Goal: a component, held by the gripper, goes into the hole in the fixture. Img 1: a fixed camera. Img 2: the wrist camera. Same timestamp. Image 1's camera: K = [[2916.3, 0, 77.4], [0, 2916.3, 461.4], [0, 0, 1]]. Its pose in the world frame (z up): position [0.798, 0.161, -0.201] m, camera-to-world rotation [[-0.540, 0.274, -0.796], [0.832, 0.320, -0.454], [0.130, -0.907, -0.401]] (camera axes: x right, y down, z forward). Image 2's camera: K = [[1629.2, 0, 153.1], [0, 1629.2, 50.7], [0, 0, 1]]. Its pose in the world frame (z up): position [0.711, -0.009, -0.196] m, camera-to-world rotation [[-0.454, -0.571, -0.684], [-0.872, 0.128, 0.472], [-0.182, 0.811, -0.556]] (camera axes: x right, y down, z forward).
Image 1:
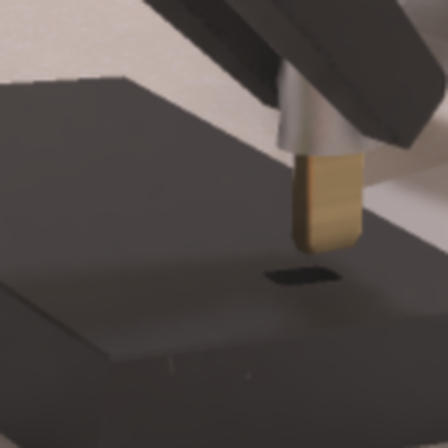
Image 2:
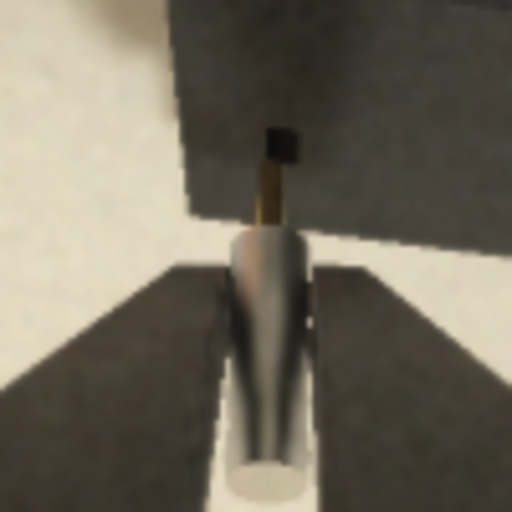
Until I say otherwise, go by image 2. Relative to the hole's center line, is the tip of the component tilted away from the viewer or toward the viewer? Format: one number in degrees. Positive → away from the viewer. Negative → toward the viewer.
5
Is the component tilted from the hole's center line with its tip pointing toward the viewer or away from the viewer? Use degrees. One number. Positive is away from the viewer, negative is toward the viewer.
5
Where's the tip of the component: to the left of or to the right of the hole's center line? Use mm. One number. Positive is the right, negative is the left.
-1
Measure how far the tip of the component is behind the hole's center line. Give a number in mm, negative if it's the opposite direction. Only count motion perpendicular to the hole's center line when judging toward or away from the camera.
1
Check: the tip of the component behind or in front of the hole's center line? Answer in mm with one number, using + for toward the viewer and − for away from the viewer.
-1
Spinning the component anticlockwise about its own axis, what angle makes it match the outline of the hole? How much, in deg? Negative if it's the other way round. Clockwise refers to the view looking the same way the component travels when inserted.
0
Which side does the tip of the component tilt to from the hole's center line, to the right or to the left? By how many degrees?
7° left
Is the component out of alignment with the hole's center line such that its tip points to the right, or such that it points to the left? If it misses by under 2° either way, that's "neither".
Left
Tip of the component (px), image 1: (326, 247)
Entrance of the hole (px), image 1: (302, 275)
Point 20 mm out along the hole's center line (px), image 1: (341, 48)
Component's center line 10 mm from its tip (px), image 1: (329, 131)
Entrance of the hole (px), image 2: (283, 146)
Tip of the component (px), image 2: (270, 175)
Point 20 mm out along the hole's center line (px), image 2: (253, 324)
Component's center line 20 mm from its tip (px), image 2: (268, 350)
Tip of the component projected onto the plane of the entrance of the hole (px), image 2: (274, 152)
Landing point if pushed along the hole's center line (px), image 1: (321, 278)
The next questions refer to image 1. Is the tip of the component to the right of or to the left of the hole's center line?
Right
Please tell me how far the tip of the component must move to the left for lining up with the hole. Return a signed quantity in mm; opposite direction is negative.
2
